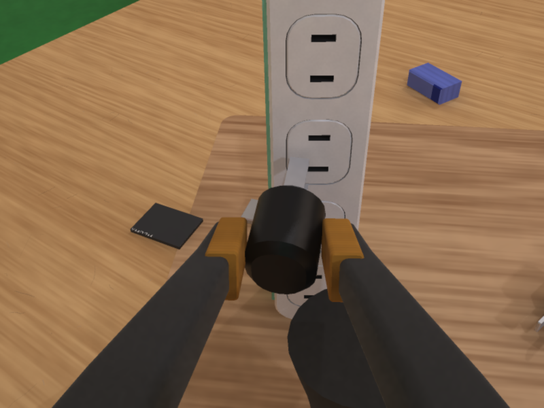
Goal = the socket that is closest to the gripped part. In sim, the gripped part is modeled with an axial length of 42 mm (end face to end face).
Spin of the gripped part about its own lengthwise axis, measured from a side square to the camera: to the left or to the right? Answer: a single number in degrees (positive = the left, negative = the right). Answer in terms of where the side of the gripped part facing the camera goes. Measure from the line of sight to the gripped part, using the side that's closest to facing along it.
7
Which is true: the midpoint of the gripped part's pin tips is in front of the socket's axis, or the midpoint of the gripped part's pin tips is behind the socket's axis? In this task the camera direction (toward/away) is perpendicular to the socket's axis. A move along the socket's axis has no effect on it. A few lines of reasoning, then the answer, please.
Tip at (299, 172), socket at (318, 153)
Gap along the axis ≈ 1.5 mm
Pushed straight in, it lands at (299, 169)
Its miss has a component of 14.5 px away from the viewer
Scale that way ≈ 2.38 px/mm
Offset = 14.5 / 2.38 = 6.1 mm
Final answer: behind
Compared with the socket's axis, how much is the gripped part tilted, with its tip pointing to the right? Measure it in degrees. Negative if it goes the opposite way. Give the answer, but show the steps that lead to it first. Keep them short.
Tip at (299, 172)
30 mm back along its center line: (285, 243)
If it were straight, that would be at (300, 235)
The difference has a component of 16.4 px to the left
At about 3.35 px/mm, that's 16.4 / 3.35 = 4.9 mm
Its tail end leans asin(4.9 / 30) = 9° that way, so its tip points to the right
Final answer: 9
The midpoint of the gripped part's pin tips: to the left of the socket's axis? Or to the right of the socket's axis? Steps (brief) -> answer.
Tip at (299, 172), socket at (318, 153)
Gap along the axis ≈ 1.5 mm
Pushed straight in, it lands at (299, 169)
Its miss has a component of 19.7 px to the left
Scale that way ≈ 3.0 px/mm
Offset = 19.7 / 3.0 = 6.6 mm
Final answer: left
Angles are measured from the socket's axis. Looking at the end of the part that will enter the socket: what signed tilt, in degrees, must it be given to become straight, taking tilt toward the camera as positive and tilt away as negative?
-7°
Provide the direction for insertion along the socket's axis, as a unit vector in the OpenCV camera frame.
[0.02, -0.67, 0.75]
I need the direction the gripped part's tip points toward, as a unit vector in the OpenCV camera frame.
[0.18, -0.75, 0.63]
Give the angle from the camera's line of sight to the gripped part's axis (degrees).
47 degrees
